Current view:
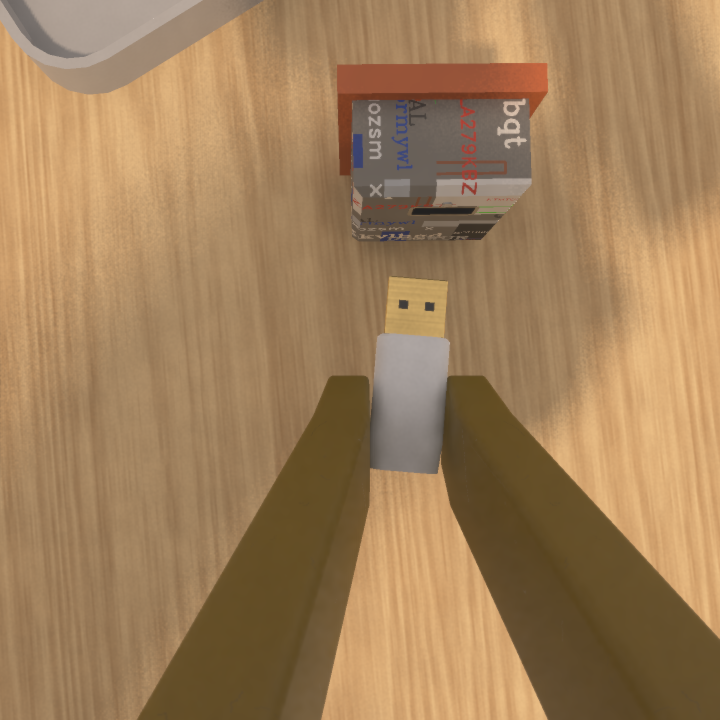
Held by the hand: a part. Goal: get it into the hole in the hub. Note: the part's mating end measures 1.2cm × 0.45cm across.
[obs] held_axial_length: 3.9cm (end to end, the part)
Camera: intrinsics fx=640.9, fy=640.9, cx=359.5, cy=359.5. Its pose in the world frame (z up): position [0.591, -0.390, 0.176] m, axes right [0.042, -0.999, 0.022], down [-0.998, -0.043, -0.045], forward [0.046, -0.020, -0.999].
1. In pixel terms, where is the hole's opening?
(442,211)

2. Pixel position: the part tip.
(417,280)

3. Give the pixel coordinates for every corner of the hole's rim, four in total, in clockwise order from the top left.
(413,207), (476,207), (471,213), (410,214)

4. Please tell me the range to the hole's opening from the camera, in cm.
13.4 cm

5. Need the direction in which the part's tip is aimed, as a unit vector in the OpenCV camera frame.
[0.08, -0.99, 0.09]

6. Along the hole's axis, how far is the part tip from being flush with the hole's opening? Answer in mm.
14 mm

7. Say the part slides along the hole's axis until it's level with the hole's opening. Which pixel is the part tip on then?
(416,214)

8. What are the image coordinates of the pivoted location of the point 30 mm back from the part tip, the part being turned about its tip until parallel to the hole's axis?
(421,426)

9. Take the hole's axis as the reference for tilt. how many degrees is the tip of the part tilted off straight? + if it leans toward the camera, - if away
-3°

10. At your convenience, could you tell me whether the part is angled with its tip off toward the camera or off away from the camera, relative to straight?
Away

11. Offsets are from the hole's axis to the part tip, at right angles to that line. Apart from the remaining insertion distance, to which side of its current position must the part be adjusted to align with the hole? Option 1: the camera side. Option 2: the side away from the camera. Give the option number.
1

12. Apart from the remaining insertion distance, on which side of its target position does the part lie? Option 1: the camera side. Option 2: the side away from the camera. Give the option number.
2

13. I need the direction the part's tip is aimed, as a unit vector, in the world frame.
[1.00, -0.04, -0.04]

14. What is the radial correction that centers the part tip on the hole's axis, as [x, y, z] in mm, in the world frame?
[0.3, -5.1, 2.7]

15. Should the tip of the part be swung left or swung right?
It should be swung left.

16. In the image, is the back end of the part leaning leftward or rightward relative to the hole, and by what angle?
Leftward, 6°
